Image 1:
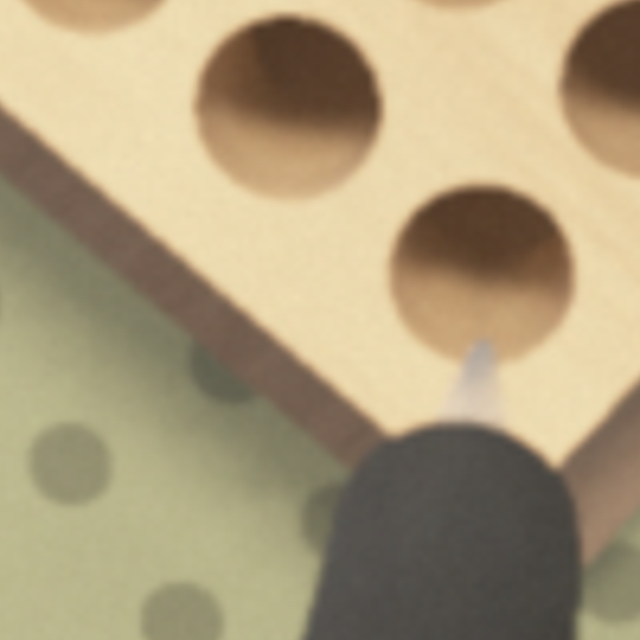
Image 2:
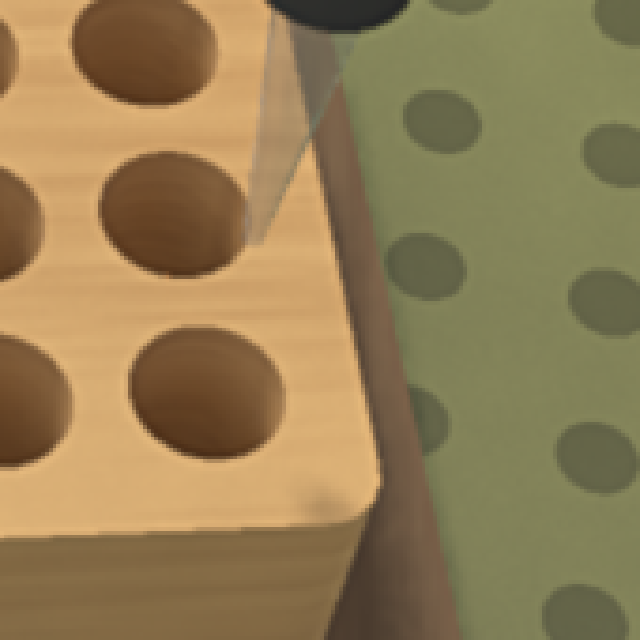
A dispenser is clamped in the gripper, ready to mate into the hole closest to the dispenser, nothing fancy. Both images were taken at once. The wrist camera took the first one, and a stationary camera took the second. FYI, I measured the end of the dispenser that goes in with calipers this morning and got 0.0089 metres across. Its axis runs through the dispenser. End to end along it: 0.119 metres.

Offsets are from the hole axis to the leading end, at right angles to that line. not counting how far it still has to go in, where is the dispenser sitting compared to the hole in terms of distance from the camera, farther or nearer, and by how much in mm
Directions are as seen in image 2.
farther, 1.1 mm
